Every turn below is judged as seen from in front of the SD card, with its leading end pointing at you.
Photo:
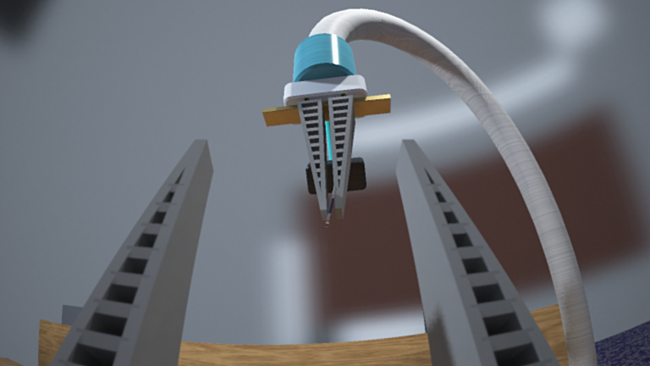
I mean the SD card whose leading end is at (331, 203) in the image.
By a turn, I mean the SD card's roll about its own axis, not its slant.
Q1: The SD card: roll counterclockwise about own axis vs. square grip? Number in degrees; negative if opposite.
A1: -17

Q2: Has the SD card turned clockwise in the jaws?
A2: yes
